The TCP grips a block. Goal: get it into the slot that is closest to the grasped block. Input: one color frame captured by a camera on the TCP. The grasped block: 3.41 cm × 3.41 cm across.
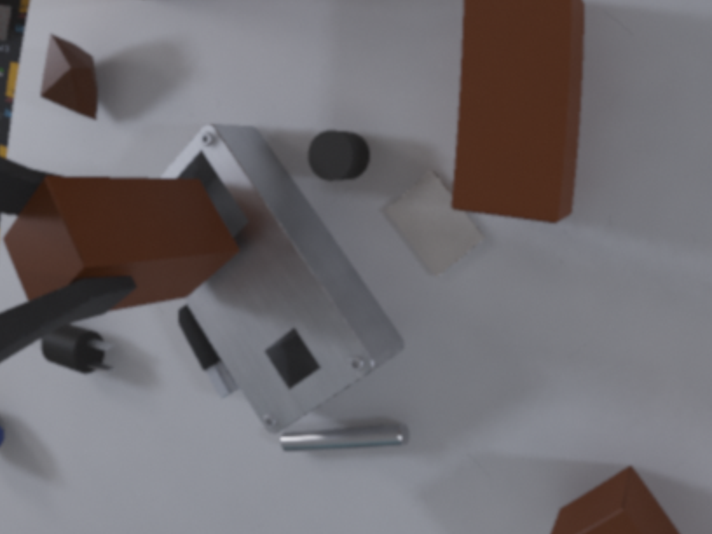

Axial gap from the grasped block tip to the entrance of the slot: 4.0 mm
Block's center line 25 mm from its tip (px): (149, 242)
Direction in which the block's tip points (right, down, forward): [0.56, -0.07, 0.83]
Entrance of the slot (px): (197, 212)
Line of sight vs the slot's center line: 41°

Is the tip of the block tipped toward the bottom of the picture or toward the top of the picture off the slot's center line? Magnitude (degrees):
3° down

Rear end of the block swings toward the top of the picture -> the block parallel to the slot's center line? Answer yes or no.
No

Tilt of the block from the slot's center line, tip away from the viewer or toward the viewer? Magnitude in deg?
0°
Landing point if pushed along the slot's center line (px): (200, 237)
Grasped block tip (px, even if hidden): (194, 239)

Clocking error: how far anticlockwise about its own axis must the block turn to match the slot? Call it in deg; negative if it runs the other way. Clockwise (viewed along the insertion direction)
1
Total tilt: 4°
